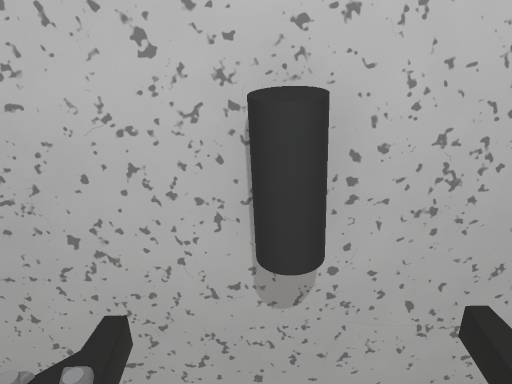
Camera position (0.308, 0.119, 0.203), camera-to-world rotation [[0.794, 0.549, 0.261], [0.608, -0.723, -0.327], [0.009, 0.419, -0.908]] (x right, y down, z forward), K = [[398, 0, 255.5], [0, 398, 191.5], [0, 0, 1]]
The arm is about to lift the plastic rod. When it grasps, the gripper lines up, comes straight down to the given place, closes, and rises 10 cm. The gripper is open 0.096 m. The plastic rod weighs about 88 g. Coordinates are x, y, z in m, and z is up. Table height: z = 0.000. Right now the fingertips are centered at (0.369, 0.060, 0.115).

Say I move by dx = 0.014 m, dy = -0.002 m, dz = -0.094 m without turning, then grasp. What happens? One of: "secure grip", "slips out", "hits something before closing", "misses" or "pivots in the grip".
secure grip
